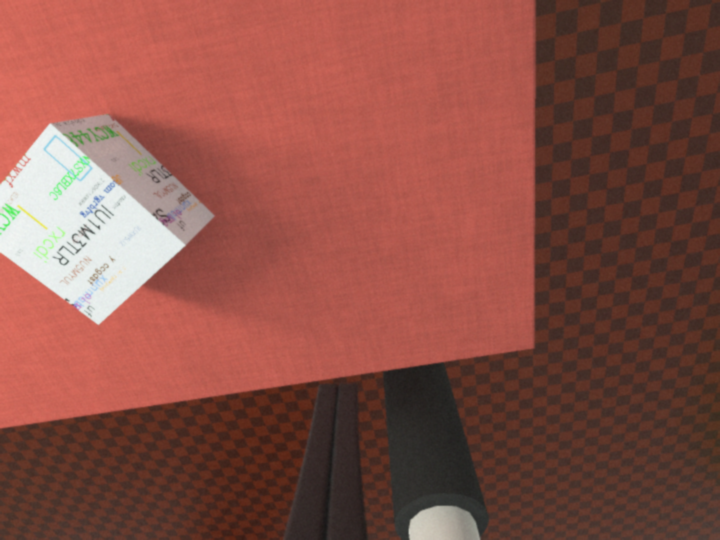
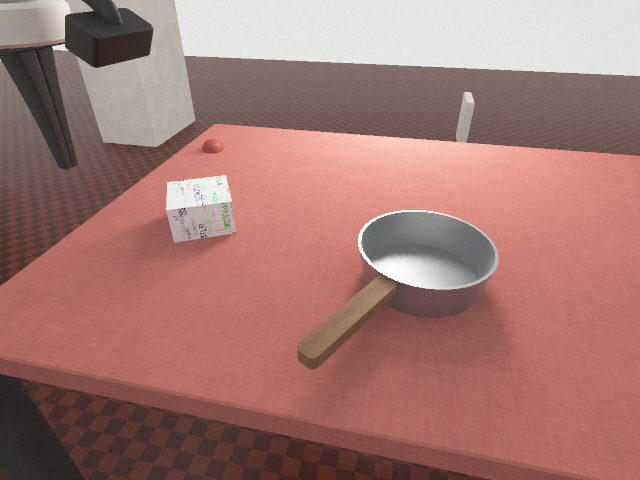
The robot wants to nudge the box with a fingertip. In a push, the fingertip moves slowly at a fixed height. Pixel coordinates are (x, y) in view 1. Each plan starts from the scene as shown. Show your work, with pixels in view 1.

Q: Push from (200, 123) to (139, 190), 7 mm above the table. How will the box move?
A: Center of mass: (103, 220)
The line of the push goes through the center of mass.
That leaves almost no lever to turn it.
Answer: It slides along with almost no turn.

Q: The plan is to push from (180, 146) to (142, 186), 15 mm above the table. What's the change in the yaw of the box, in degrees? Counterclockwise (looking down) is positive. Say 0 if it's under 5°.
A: Center of mass: (103, 220)
The line of the push goes through the center of mass.
That leaves almost no lever to turn it.
Answer: 0

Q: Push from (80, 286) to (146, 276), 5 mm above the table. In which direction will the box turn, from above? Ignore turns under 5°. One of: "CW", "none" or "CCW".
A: Center of mass: (103, 220)
Looking along the push, its line passes 47 mm right of the center of mass.
Pushing on the right turns it counterclockwise.
Answer: CCW

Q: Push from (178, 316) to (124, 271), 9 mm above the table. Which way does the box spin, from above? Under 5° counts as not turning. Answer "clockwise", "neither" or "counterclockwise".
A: Center of mass: (103, 220)
Looking along the push, its line passes 32 mm left of the center of mass.
Pushing on the left turns it clockwise.
Answer: clockwise

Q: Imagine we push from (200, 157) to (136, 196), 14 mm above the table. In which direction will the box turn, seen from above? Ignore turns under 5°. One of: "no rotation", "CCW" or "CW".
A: Center of mass: (103, 220)
Looking along the push, its line passes 2 mm right of the center of mass.
That leaves almost no lever to turn it.
Answer: no rotation
